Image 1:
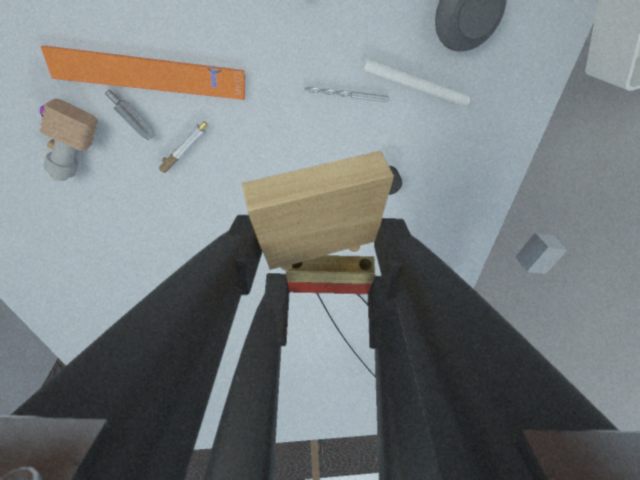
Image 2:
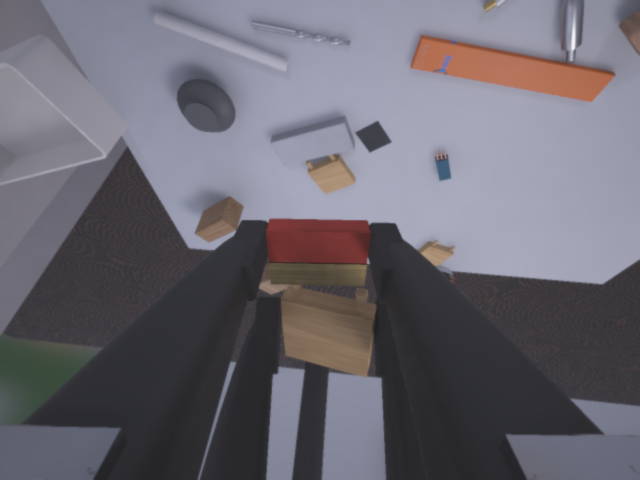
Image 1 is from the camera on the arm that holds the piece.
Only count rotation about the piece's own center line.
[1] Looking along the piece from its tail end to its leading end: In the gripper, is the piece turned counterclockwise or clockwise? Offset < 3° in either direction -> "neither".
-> counterclockwise
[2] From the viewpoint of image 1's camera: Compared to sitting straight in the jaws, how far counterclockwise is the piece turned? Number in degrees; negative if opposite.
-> 17.4
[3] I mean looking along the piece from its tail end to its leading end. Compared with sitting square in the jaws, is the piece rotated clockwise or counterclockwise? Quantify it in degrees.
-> 17.4° counterclockwise
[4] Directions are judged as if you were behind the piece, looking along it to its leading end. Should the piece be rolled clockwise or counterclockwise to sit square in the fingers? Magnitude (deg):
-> 17.4° clockwise
